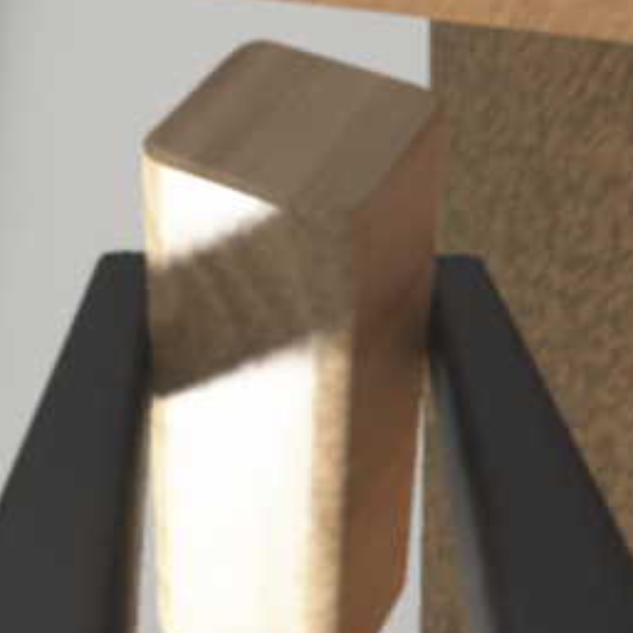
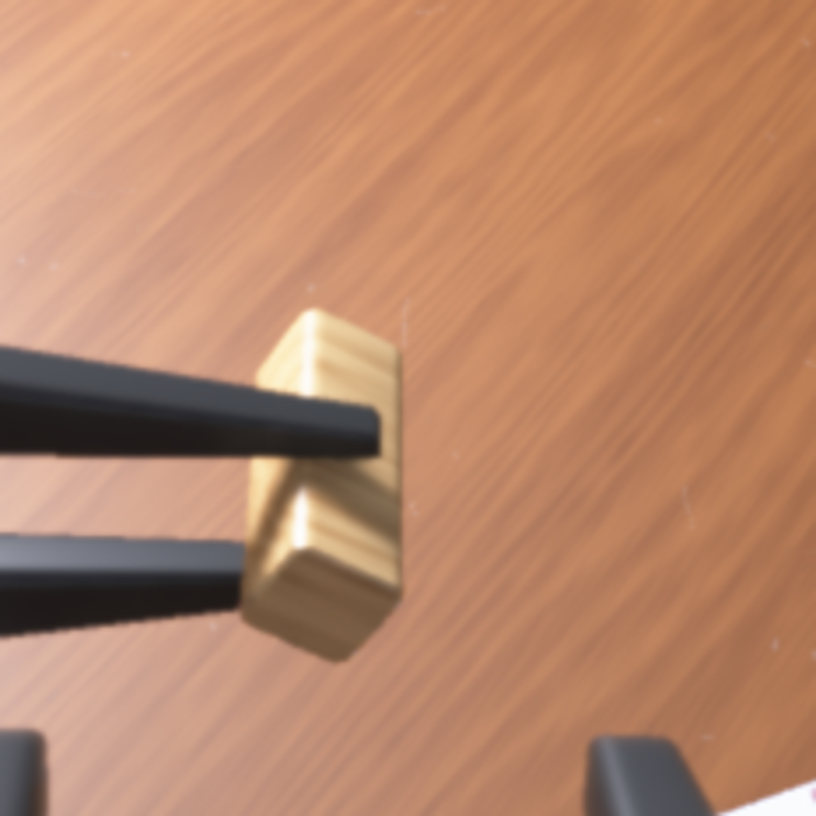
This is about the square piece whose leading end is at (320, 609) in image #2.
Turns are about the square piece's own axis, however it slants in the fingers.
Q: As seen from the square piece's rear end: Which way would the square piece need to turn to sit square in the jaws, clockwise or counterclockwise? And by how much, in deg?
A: clockwise, 29 deg
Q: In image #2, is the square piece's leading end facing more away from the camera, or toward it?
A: toward
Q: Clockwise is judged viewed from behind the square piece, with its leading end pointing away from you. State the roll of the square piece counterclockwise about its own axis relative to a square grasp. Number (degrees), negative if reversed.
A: 29
